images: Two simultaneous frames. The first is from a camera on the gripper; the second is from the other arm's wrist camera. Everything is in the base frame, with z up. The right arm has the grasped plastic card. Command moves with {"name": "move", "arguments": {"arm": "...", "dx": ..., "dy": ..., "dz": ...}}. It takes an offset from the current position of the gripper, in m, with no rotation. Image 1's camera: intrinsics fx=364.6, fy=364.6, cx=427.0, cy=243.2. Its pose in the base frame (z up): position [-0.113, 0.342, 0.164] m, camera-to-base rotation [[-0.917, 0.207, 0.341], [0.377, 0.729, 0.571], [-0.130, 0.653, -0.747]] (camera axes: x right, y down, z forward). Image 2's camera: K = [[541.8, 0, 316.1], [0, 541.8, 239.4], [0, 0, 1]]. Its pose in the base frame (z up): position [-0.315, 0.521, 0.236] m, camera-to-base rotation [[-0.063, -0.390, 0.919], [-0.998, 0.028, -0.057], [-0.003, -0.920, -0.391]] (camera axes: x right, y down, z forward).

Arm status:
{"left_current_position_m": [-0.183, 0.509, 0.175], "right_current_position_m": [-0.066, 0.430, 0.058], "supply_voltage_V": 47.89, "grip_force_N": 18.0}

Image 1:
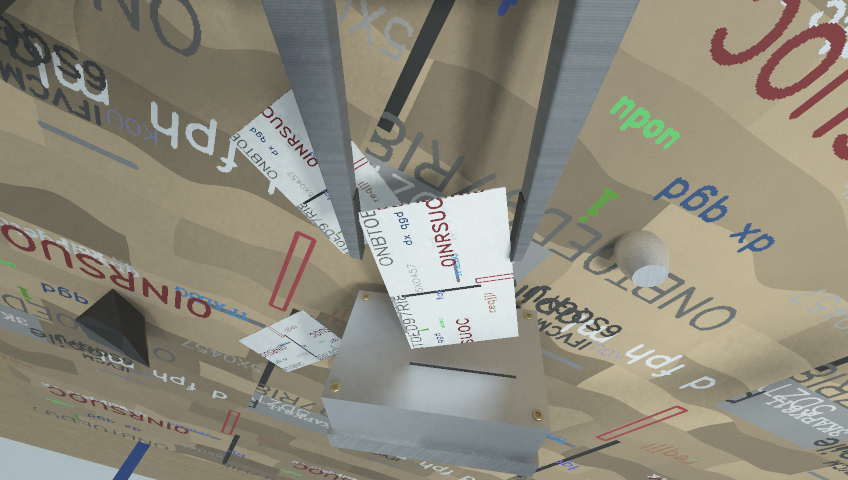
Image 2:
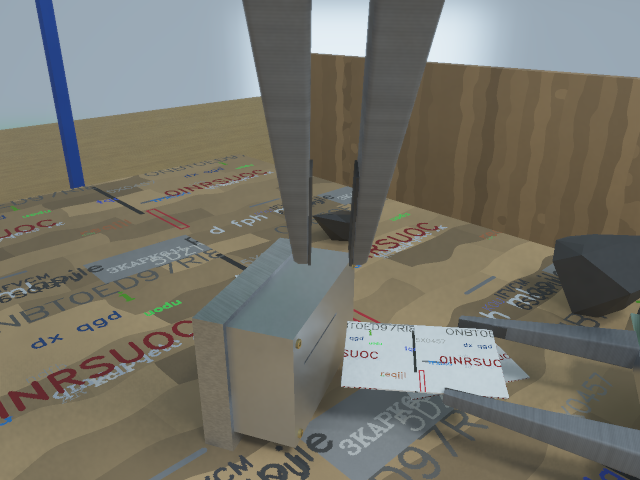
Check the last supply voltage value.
47.89 V
